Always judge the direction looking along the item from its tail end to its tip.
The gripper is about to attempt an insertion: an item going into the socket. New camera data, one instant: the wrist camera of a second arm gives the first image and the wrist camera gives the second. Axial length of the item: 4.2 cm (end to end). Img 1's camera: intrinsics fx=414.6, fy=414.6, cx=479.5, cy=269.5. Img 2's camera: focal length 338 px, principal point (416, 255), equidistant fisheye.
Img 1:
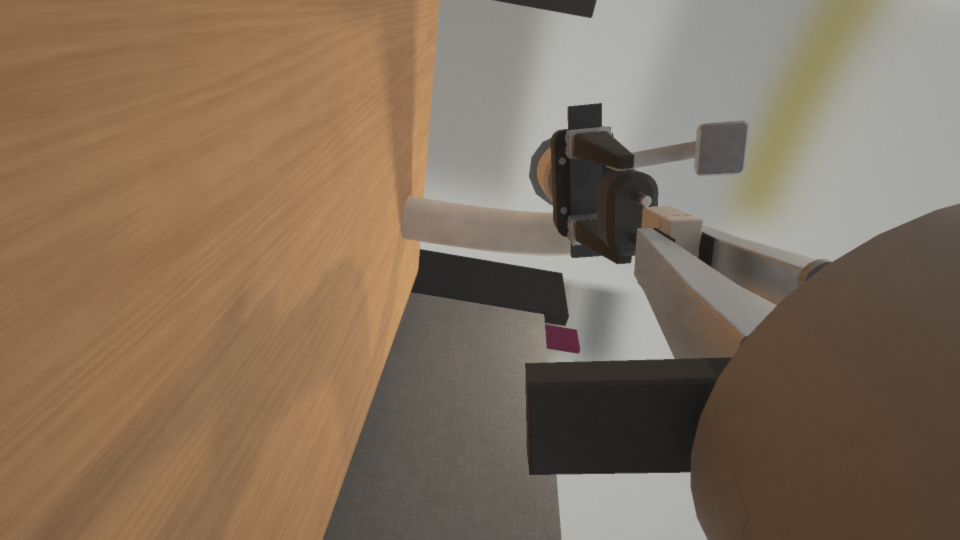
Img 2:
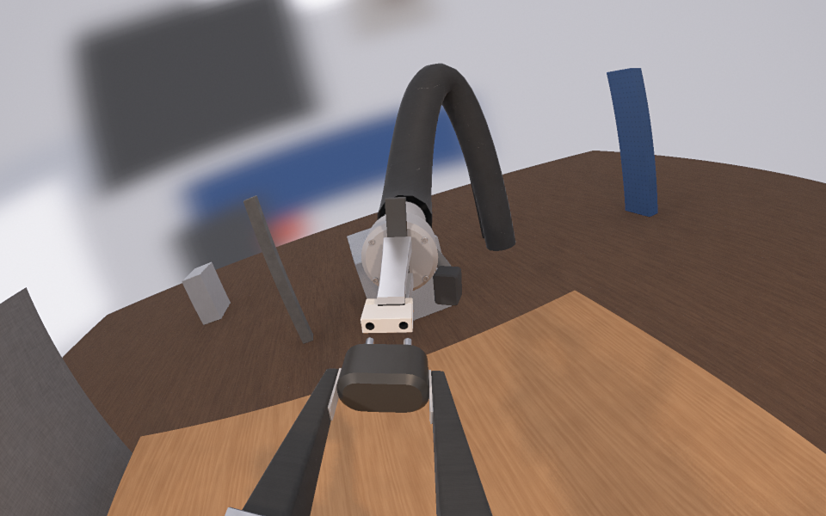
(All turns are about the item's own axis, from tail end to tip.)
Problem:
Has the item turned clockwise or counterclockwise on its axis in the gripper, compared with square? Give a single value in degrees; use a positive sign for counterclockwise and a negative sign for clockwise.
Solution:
0.0
